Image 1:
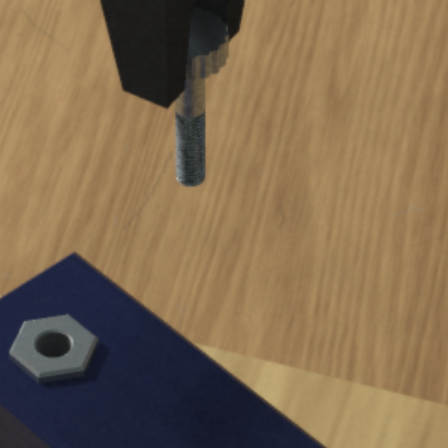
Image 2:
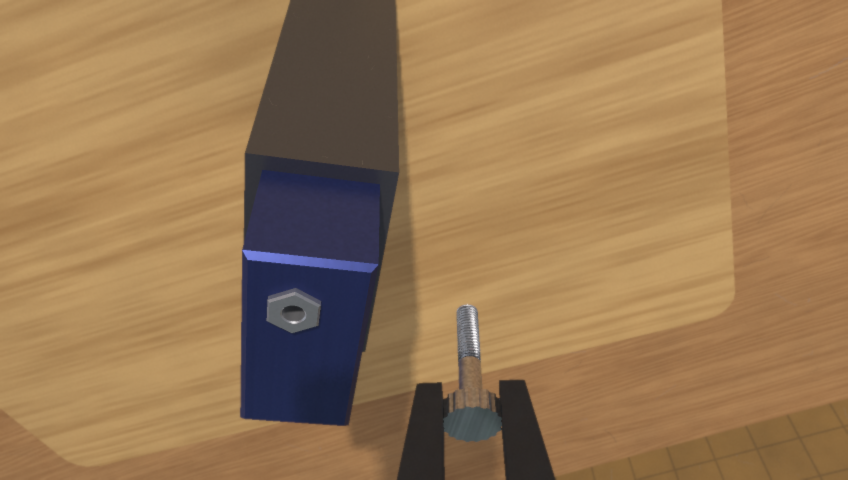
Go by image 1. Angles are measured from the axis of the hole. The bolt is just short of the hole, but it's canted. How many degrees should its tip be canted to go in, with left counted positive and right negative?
+2°
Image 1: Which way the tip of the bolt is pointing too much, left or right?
It points too much to the right.
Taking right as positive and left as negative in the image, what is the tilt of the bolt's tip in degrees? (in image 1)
2°
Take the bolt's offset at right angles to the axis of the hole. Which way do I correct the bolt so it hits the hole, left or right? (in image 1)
left
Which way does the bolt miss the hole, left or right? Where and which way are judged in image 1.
right
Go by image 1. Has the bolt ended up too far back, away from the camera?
Yes
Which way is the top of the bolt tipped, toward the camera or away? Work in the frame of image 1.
toward
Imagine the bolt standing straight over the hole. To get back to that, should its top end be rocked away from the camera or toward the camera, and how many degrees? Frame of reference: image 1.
Away from the camera, 3 degrees.
